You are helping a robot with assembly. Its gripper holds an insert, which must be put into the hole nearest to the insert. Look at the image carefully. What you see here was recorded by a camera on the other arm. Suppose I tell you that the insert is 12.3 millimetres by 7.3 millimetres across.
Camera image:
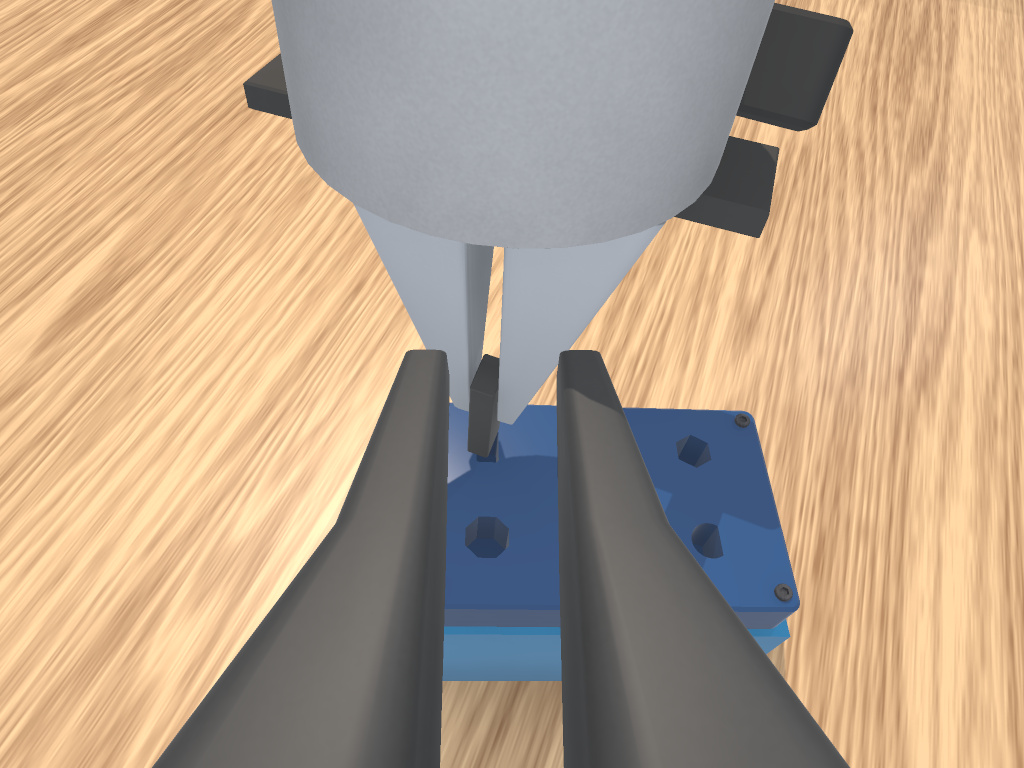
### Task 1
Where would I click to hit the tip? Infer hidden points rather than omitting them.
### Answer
(483, 438)
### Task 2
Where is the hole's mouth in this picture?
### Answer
(487, 445)
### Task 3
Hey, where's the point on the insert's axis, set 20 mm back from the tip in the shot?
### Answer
(485, 413)
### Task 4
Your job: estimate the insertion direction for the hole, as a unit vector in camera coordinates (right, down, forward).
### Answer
[-0.07, 0.57, 0.82]
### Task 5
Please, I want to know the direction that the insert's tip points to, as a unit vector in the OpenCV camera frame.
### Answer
[-0.07, 0.46, 0.89]
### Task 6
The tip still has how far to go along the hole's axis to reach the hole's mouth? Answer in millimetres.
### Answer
5 mm
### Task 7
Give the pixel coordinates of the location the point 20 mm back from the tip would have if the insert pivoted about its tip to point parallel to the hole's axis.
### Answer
(486, 405)
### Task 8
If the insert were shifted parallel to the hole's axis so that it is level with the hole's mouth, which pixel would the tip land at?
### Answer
(482, 446)
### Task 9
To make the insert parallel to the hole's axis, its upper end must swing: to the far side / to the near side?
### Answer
far side
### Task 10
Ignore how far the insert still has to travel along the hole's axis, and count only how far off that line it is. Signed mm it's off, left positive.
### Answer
2 mm
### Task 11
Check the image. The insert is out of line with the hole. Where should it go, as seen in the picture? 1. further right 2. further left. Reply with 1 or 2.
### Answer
1
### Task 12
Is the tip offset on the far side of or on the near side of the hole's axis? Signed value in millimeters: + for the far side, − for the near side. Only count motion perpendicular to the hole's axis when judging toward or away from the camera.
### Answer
0
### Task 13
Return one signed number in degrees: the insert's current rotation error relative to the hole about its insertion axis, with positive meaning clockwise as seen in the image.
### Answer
19.6
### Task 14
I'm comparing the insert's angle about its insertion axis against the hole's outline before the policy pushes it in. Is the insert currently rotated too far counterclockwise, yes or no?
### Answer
No.
